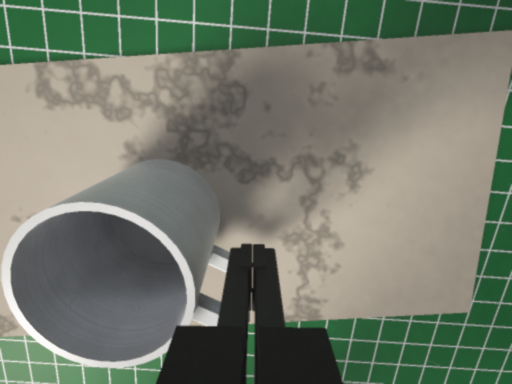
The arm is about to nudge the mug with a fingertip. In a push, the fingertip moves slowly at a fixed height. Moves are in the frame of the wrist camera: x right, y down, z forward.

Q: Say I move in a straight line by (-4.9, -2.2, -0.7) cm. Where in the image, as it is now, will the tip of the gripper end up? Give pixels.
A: (148, 221)

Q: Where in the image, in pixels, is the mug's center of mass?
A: (154, 242)

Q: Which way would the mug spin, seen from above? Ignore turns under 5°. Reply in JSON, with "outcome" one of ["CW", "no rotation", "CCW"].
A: {"outcome": "CCW"}

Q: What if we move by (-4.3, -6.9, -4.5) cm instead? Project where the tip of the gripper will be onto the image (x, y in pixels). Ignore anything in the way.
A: (126, 95)

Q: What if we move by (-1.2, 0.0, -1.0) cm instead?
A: (227, 269)

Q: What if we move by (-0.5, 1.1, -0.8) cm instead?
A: (242, 293)

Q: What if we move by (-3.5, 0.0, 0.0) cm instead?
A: (181, 264)

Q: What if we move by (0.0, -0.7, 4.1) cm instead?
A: (253, 237)

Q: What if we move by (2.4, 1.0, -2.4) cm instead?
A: (310, 303)

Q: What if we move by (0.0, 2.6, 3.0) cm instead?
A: (253, 295)
